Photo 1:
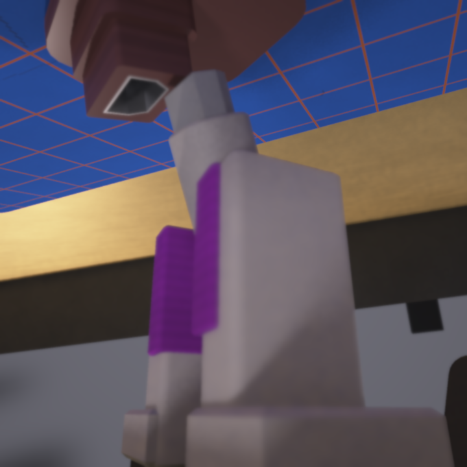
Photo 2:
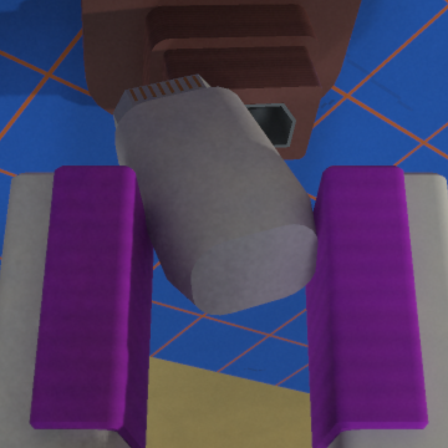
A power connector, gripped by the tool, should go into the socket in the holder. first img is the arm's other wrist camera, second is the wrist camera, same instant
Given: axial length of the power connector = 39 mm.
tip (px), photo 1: [195, 82]
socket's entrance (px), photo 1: [137, 98]
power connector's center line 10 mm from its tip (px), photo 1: [207, 130]
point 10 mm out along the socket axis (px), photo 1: [142, 141]
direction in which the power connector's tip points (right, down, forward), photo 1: [-0.26, -0.96, -0.12]
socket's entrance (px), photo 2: [242, 127]
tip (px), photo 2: [164, 105]
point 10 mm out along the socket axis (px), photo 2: [255, 173]
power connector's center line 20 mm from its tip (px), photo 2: [205, 179]
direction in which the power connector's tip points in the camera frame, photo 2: [-0.33, -0.61, 0.72]
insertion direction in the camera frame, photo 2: [-0.18, -0.79, 0.58]
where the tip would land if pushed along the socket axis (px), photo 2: [162, 96]
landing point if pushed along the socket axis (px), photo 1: [193, 74]

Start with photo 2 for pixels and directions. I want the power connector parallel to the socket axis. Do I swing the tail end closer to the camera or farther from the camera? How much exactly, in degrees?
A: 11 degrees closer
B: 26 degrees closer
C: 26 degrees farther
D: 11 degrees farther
D

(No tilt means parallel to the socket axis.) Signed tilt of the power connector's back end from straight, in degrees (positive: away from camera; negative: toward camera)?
-11°

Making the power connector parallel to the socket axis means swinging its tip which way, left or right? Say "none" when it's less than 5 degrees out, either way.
right

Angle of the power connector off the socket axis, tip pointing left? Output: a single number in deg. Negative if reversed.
11

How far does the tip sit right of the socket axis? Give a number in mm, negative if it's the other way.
-11.1

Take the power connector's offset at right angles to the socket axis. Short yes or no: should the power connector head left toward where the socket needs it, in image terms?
No

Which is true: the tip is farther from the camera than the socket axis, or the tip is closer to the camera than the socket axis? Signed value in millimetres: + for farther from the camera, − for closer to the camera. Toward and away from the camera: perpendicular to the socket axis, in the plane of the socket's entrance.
-10.3

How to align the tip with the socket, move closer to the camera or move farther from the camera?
farther

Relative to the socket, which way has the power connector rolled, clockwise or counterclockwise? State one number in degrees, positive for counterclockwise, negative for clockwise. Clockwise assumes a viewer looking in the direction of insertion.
7

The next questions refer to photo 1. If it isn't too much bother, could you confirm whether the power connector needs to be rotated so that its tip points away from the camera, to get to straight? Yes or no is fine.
Yes

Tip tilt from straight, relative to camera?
13° toward the camera.
